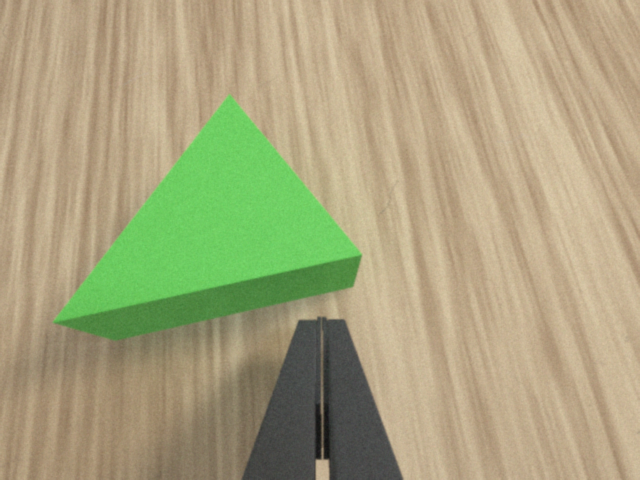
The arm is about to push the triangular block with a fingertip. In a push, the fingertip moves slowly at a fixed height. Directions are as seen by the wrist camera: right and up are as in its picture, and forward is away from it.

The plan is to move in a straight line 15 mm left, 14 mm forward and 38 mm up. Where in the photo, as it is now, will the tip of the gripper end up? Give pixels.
[275, 207]

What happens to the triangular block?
It slides, and turns counterclockwise by about 40° (seen from above).
